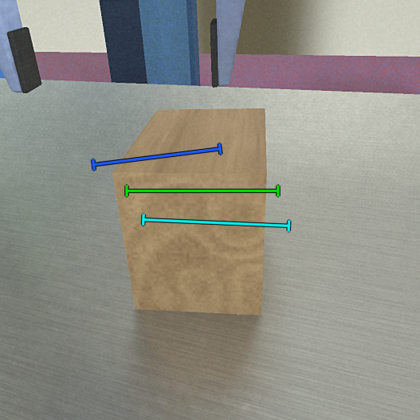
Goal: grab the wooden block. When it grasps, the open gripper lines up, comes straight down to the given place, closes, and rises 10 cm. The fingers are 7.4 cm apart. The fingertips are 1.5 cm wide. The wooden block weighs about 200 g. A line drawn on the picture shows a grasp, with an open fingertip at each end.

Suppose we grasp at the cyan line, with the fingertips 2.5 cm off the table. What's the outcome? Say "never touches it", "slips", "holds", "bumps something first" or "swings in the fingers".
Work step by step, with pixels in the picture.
Open fingertips: (143, 219) and (288, 225)
Way in: clear.
The fingers overlap it by 4.5 cm from their tips.
Width at the pads: 5.8 cm
Once gripped, the pads press on it head-on.
Weight: about 200 g
Center of mass: (204, 202), 0.3 cm horizontally from the middle of where it's gripped
The pads can hold that.
Answer: holds
